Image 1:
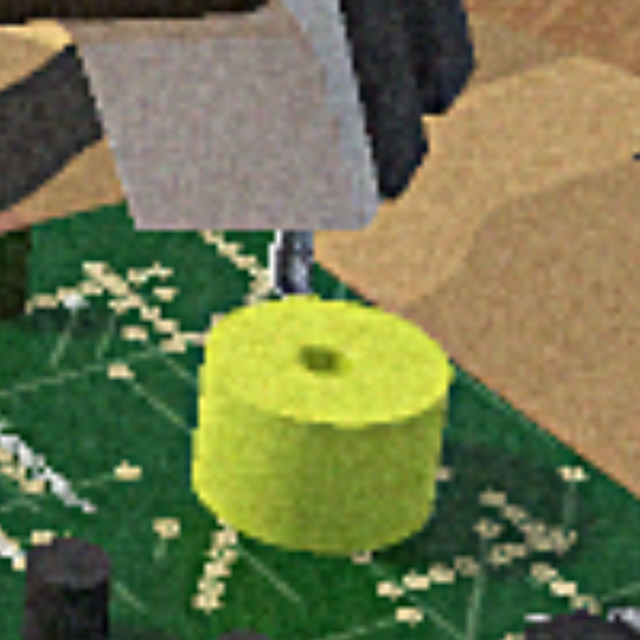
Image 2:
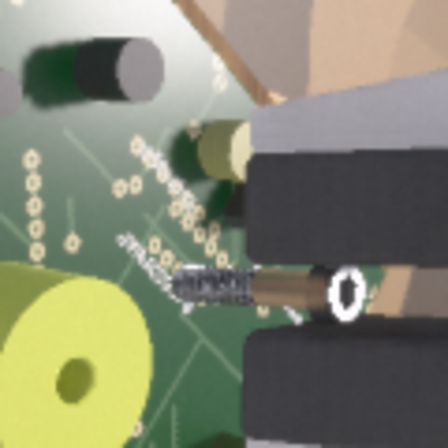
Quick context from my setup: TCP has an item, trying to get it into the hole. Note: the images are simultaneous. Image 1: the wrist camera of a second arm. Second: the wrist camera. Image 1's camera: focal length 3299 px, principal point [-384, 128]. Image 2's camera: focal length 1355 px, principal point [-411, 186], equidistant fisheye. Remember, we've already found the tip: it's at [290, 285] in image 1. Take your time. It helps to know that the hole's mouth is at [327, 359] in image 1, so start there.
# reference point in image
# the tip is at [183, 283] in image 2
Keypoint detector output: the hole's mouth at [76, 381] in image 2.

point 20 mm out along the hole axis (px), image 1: [354, 131]
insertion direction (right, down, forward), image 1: [0.00, 0.89, 0.46]
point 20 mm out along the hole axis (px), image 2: [233, 431]
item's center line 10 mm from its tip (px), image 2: [272, 288]
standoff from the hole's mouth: 11.8 mm
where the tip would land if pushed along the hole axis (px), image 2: [92, 264]
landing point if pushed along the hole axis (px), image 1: [275, 421]

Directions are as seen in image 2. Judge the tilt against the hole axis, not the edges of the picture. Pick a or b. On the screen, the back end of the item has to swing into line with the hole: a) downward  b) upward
a

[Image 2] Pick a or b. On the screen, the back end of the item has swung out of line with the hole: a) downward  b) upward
b

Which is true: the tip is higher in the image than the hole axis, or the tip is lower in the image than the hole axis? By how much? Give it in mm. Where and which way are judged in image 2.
10.4 mm higher

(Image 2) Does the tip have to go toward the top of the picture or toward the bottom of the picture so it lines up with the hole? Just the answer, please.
down

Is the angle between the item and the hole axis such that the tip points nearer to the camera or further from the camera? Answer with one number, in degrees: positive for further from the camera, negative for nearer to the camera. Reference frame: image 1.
5
